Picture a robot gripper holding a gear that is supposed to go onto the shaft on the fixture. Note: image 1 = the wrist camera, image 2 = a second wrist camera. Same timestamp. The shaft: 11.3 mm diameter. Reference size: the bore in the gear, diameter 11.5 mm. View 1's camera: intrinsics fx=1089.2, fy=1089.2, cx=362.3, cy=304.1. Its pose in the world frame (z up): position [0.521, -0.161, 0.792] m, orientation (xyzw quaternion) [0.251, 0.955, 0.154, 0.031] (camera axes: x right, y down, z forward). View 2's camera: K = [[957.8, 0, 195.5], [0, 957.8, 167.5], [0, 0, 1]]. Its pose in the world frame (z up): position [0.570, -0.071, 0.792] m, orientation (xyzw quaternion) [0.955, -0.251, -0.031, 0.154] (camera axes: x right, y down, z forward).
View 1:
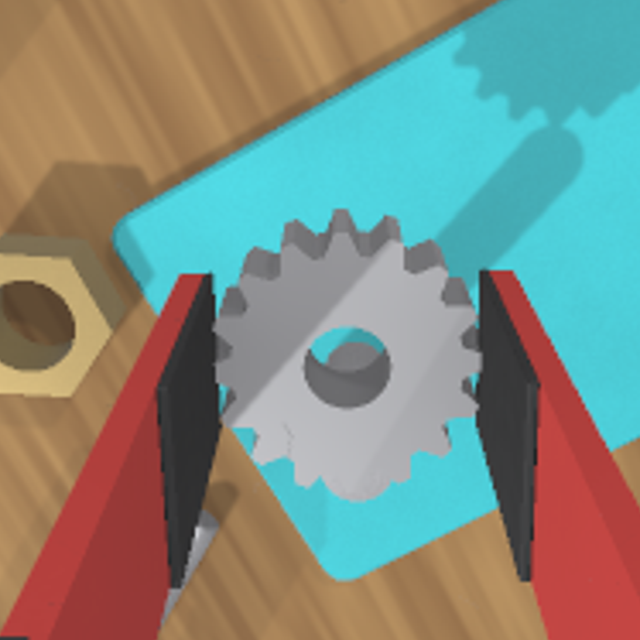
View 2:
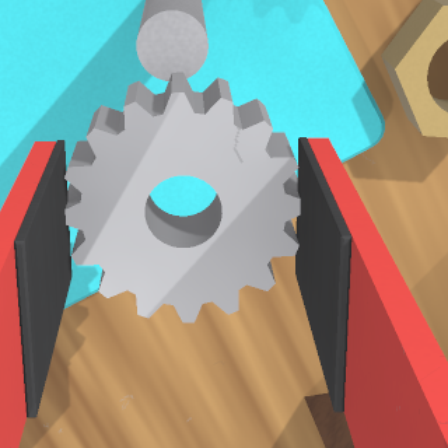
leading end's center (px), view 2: (183, 182)
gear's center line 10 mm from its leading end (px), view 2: (183, 204)

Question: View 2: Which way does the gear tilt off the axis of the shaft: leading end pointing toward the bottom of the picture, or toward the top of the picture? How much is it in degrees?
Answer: 0°
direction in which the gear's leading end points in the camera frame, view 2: [-0.02, -0.31, 0.95]
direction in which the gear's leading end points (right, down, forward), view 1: [-0.02, -0.31, 0.95]
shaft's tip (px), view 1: (358, 468)
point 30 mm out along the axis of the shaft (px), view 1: (361, 577)
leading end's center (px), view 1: (347, 333)

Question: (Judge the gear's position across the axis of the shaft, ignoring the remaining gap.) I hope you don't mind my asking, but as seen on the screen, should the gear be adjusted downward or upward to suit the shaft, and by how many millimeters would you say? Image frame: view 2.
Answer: Upward, 22.0 mm

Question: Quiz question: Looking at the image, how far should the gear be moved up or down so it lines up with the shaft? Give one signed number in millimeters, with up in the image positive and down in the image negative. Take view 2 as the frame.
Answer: +22.0 mm
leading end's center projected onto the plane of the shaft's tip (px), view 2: (183, 179)
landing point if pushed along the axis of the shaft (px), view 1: (347, 330)
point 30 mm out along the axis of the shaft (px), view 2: (171, 91)
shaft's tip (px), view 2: (172, 46)
